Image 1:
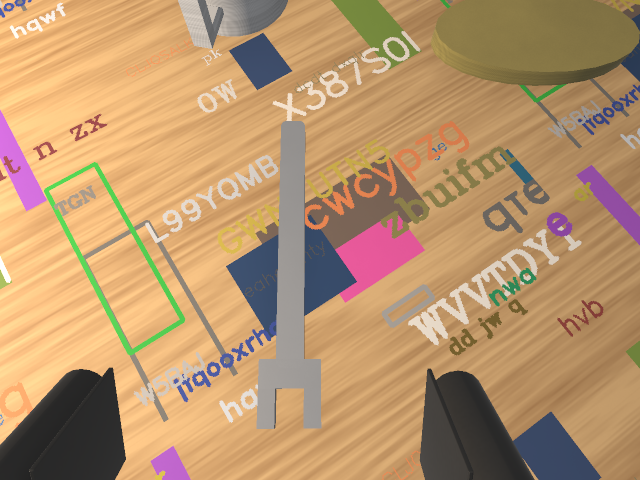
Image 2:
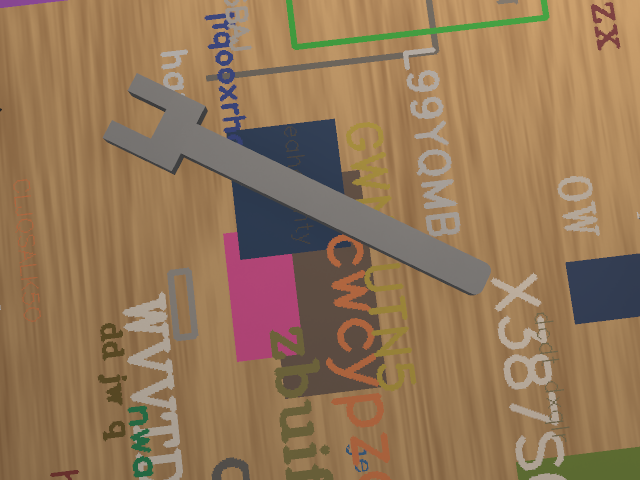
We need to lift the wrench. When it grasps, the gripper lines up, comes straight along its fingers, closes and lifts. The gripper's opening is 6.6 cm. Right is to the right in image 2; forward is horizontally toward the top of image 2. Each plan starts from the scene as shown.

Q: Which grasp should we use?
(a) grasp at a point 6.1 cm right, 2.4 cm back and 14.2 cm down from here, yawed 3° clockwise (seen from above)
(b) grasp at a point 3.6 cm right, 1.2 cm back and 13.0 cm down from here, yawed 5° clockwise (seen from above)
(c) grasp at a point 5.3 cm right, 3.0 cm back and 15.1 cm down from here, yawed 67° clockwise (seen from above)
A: (a)
